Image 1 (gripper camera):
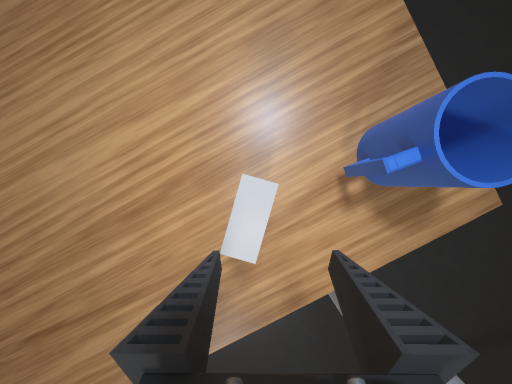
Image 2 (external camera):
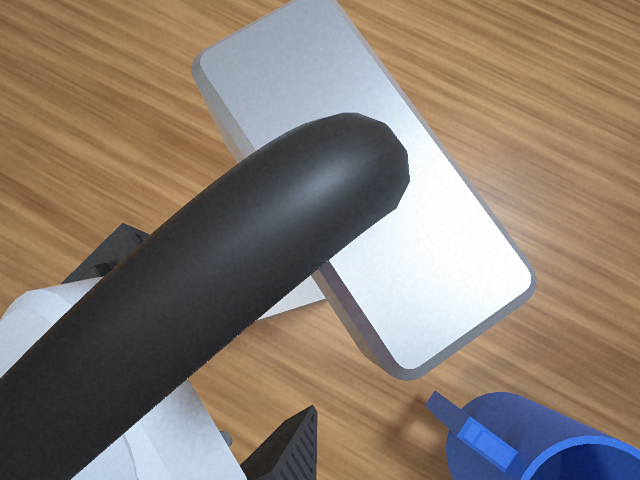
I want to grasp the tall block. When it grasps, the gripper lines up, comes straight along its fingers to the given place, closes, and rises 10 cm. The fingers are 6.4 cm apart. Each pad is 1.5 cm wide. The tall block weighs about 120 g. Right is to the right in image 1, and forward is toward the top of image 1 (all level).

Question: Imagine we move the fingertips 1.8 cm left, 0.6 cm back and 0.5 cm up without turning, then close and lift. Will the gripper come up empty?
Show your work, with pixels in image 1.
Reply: Open fingertips: (187, 273) and (300, 273)
Their height above the table: 12.8 cm
Way in: clear.
Between the pads: nothing. They close 0.7 cm short of it.
Answer: Yes

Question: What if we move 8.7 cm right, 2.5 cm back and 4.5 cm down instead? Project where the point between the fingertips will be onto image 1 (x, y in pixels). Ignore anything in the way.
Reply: (374, 266)

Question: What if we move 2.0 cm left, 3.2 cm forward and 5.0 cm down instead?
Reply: (246, 198)

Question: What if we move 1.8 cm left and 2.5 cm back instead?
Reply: (244, 300)

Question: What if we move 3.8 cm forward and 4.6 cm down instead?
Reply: (270, 192)

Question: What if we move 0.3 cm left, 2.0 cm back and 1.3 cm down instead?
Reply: (268, 282)

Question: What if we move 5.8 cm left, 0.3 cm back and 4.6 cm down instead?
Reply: (200, 240)
